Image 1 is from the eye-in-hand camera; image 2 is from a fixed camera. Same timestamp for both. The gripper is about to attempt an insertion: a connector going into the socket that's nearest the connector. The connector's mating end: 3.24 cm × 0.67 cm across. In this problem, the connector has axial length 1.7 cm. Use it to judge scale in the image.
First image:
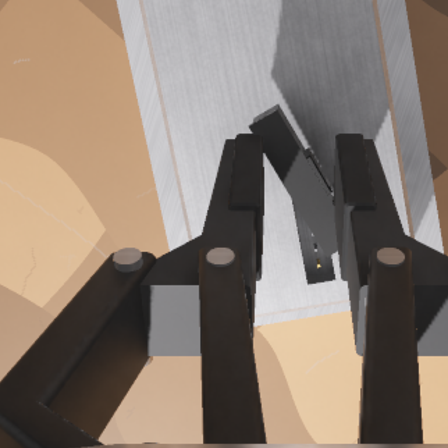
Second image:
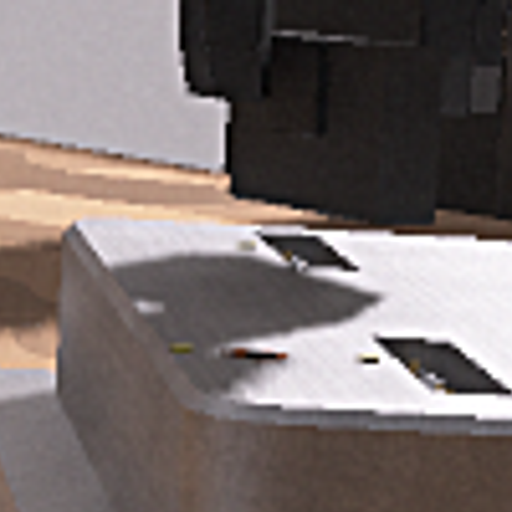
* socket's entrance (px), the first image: (310, 220)
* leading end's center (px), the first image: (300, 168)
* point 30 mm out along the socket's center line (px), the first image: (313, 256)
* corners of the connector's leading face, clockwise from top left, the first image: (253, 117), (278, 103), (346, 218), (322, 231)
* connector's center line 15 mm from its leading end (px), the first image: (302, 182)
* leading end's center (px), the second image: (328, 211)
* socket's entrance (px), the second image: (305, 250)
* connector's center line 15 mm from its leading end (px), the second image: (336, 60)
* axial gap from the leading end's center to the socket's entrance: 5.6 mm
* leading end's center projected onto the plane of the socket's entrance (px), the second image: (324, 266)
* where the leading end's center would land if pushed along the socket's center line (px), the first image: (300, 164)

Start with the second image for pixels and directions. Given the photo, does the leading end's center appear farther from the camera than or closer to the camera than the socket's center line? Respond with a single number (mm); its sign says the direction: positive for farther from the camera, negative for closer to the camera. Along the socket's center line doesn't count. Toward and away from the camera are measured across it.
-14.2

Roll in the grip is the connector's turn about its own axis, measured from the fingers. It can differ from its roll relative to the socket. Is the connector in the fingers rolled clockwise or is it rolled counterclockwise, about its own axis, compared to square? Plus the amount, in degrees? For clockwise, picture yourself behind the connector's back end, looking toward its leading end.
counterclockwise, 30°

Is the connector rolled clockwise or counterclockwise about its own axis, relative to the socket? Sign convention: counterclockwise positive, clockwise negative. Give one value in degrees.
20
